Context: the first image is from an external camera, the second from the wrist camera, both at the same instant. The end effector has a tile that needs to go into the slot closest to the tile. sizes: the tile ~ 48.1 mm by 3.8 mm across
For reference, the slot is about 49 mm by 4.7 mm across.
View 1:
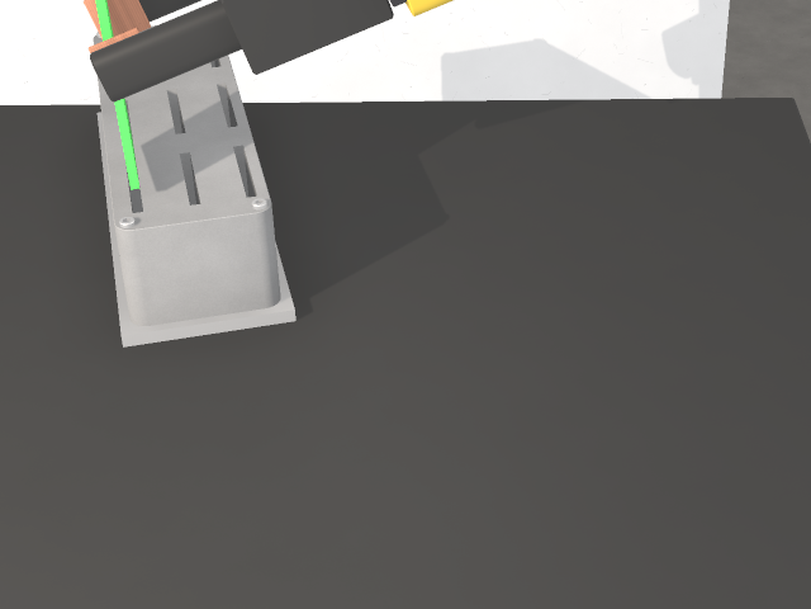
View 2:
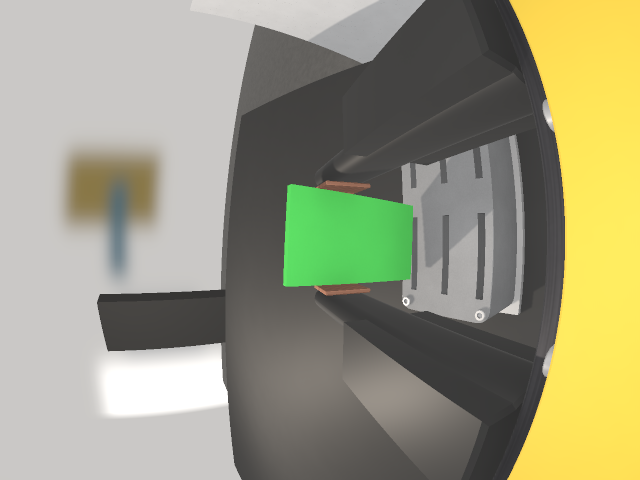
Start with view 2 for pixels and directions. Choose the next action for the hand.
Tilt the tile's back end 3° down in the image, pivoting on its leading end. Move the tile 7.6 mm down in the image and 0.8 mm away from the camera. Then slide it straight in.
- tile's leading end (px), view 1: (132, 165)
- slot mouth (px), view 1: (134, 185)
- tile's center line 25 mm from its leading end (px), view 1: (122, 114)
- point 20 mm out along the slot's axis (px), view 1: (127, 145)
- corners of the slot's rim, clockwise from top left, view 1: (125, 160), (135, 159), (143, 211), (132, 213)
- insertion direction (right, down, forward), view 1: [0.03, 0.83, 0.55]
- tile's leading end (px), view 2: (410, 242)
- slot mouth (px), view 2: (414, 253)
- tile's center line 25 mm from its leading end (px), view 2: (383, 240)
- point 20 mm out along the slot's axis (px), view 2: (395, 254)
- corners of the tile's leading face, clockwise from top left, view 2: (408, 206), (413, 205), (410, 279), (406, 278)
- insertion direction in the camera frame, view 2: [0.84, 0.00, 0.54]
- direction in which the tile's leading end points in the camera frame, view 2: [0.86, 0.05, 0.52]
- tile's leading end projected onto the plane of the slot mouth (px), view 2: (415, 242)
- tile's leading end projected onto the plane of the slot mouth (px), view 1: (133, 177)
